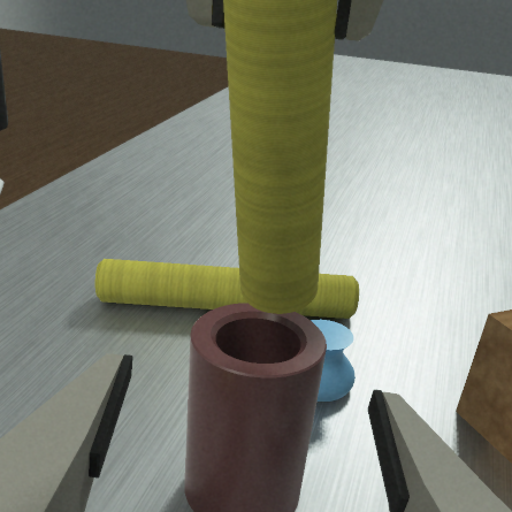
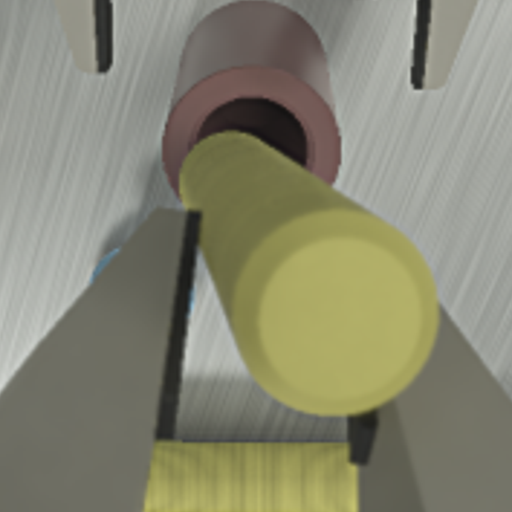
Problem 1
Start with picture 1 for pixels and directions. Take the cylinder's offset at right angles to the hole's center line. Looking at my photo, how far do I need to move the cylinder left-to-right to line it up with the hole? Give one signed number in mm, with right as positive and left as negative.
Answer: -3 mm
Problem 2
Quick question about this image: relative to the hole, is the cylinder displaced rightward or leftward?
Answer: It's displaced rightward.
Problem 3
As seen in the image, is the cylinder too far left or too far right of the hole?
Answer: Too far right
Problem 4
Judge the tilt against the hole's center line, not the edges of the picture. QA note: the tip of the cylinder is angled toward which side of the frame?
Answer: Right
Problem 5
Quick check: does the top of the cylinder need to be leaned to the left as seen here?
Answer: No.
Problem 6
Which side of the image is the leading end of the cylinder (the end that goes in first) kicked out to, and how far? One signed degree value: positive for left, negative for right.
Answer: -5°
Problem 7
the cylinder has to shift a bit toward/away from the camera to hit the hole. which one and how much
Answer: toward, 1 mm
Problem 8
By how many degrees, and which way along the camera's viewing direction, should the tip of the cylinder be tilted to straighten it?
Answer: 16° toward the camera
